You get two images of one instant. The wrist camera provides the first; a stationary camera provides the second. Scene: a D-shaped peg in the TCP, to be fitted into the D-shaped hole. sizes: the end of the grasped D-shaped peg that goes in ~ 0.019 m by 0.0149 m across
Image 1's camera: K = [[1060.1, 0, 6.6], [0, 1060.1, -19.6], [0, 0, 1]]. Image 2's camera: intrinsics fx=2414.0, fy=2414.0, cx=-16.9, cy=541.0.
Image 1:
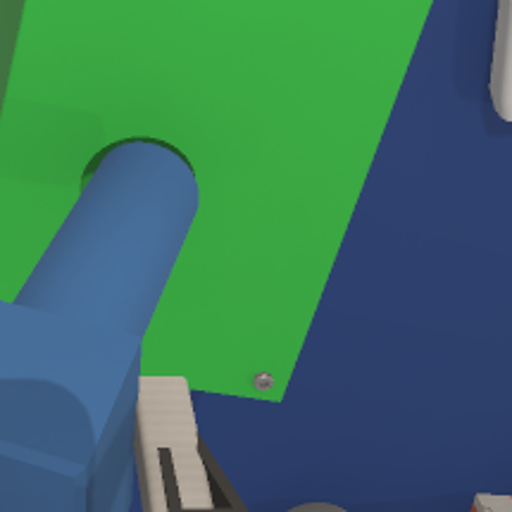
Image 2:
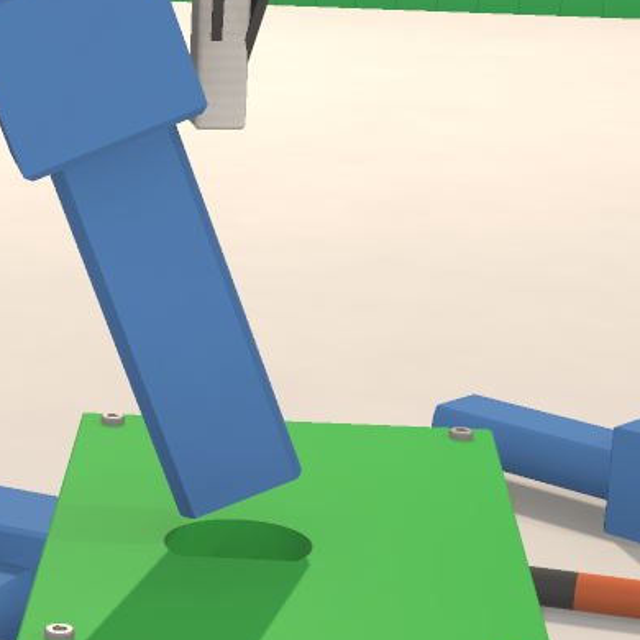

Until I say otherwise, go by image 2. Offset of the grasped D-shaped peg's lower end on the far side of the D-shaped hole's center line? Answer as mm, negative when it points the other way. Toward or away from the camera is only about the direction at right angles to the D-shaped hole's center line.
4.0
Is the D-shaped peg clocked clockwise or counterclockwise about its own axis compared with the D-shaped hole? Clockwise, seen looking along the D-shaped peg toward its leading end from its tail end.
counterclockwise
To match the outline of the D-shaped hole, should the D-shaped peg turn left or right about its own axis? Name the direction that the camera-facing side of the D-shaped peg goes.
left
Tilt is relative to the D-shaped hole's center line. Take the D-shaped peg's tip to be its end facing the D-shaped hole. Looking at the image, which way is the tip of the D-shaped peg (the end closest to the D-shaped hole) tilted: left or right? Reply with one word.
right
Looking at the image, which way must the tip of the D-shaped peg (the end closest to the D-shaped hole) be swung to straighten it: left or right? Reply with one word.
left
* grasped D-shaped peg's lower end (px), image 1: (146, 190)
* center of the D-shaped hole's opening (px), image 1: (137, 186)
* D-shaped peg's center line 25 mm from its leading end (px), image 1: (106, 266)
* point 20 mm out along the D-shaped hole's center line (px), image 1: (151, 254)
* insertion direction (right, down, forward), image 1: [0.00, -0.39, 0.92]
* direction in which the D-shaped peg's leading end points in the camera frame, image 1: [0.37, -0.31, 0.88]
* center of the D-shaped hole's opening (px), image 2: (238, 543)
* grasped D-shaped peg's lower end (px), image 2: (239, 489)
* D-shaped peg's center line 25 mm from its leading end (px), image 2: (181, 333)
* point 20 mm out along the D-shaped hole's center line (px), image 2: (244, 410)
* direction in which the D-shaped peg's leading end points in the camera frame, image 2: [0.36, 0.89, 0.27]
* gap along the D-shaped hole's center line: 6.9 mm
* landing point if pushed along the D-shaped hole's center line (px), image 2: (237, 534)
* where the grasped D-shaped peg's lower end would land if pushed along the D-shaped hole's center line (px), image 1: (142, 168)
